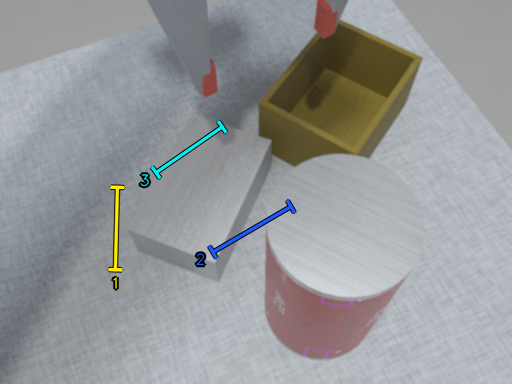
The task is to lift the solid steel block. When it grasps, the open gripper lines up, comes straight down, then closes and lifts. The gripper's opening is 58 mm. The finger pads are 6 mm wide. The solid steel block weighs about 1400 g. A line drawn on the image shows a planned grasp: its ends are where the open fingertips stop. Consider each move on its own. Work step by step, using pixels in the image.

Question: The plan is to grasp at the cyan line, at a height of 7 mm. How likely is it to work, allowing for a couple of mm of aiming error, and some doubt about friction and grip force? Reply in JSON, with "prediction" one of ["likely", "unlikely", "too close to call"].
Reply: Open fingertips: (156, 172) and (222, 126)
Way in: clear.
The fingers overlap it by 27 mm from their tips.
They meet a corner or a slope.
That's too steep for friction to hold.
Answer: {"prediction": "unlikely"}

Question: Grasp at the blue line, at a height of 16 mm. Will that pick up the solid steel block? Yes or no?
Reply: Open fingertips: (212, 252) and (290, 206)
Way in: a finger hits the solid steel block at (207, 236).
Answer: No
